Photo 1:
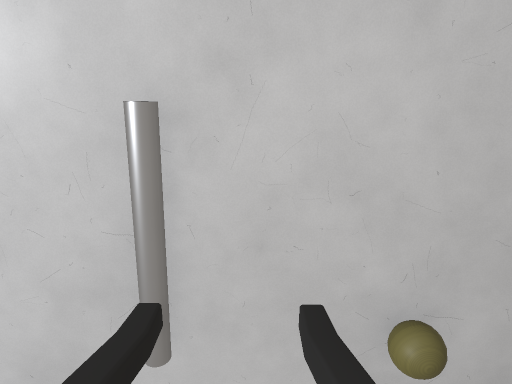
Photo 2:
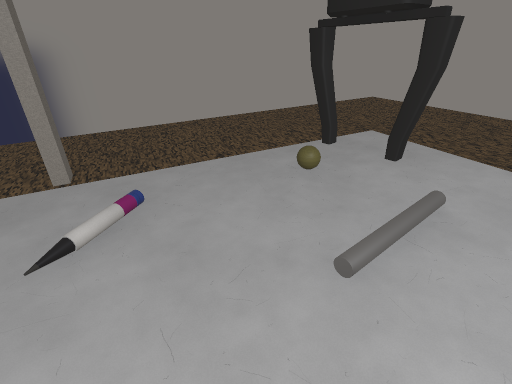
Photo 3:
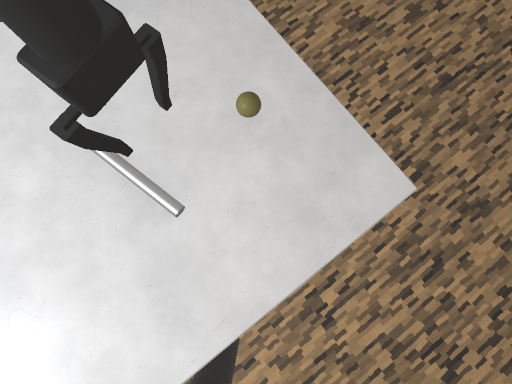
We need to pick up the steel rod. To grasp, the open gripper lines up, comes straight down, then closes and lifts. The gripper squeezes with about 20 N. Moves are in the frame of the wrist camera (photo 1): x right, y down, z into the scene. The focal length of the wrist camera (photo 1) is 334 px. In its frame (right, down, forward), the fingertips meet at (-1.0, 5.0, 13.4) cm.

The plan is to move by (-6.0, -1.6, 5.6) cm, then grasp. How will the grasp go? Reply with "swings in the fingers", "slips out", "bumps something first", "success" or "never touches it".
success
